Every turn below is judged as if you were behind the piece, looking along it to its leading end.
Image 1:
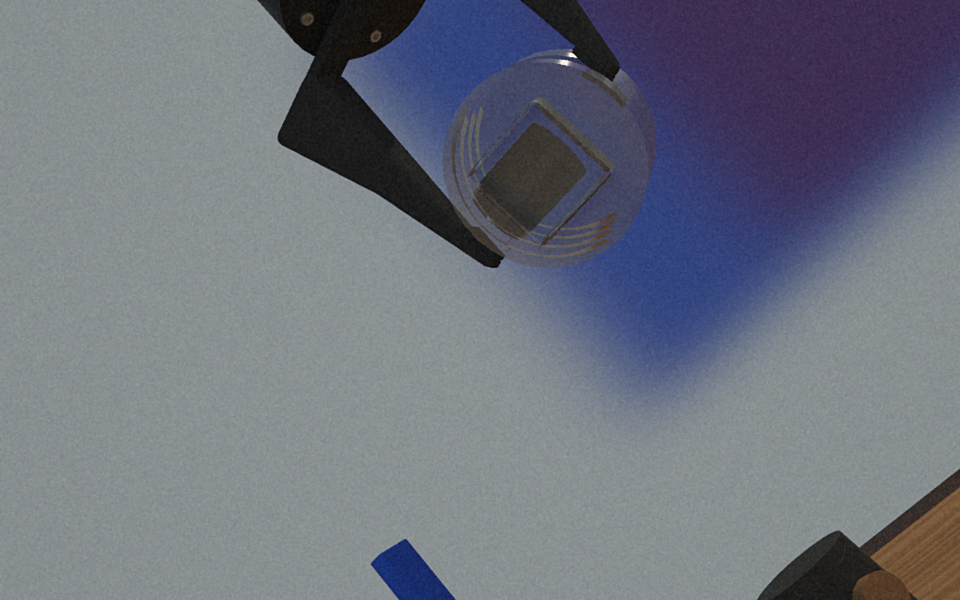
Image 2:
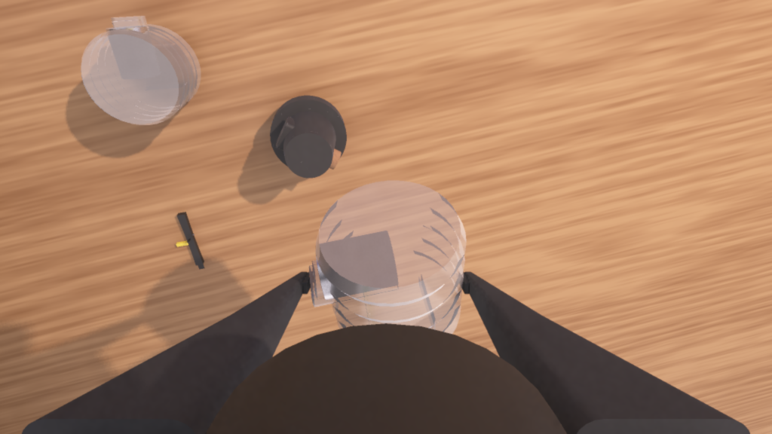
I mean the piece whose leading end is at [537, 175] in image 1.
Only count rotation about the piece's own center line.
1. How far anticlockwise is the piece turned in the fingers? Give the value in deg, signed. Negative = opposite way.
+11

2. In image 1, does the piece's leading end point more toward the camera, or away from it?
toward

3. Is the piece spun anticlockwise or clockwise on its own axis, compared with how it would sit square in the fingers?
anticlockwise

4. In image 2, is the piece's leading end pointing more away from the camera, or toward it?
away
